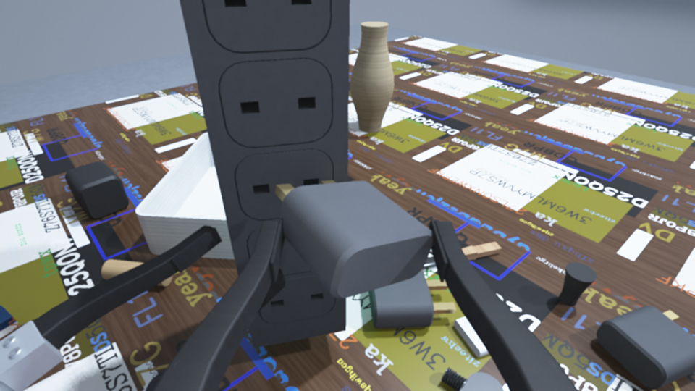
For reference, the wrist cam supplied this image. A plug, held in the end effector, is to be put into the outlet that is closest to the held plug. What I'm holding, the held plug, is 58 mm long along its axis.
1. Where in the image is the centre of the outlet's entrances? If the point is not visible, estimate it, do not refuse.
(286, 186)
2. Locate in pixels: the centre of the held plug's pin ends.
(304, 185)
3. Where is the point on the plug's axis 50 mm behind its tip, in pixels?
(374, 251)
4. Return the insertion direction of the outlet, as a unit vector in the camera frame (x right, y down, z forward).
[-0.22, -0.56, 0.80]
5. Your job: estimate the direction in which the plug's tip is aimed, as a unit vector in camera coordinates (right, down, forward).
[-0.55, -0.49, 0.67]
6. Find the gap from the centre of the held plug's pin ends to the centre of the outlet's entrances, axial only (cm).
0.49 cm
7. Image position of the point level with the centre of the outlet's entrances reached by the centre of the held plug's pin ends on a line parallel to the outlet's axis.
(303, 180)
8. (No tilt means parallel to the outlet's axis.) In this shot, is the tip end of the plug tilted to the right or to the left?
It's tilted to the left.
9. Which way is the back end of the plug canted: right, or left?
It's canted right.
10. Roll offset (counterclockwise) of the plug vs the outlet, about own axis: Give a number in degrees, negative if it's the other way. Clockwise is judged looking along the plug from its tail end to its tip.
-14
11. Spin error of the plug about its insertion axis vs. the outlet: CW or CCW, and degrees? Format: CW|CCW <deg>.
CW 14
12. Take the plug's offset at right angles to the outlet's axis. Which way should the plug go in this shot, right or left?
It should go left.
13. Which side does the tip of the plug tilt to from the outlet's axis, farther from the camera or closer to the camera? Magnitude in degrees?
closer, 4°
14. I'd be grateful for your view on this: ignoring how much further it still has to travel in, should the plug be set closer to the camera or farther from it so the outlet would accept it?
farther
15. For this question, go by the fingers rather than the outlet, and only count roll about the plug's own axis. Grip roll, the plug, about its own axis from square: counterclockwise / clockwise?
clockwise
